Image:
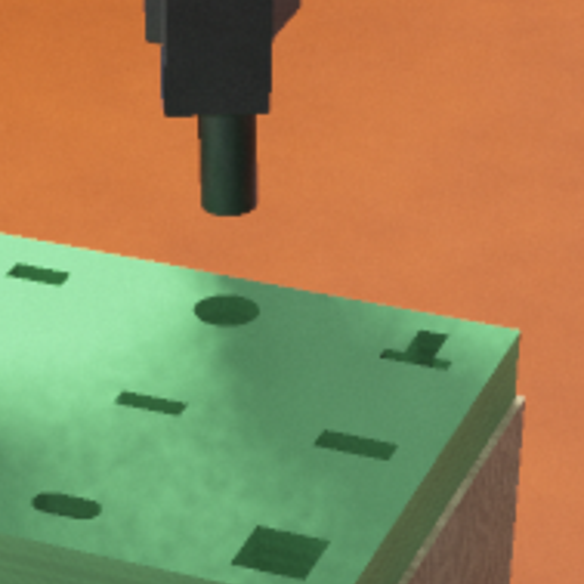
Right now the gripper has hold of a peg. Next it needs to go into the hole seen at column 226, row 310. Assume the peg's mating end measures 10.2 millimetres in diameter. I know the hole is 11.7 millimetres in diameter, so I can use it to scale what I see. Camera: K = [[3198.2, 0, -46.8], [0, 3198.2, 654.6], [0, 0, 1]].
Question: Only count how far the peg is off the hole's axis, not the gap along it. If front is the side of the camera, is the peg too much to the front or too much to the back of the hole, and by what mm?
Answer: Too much to the back, 16 mm.
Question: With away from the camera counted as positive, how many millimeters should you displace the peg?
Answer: -16 mm
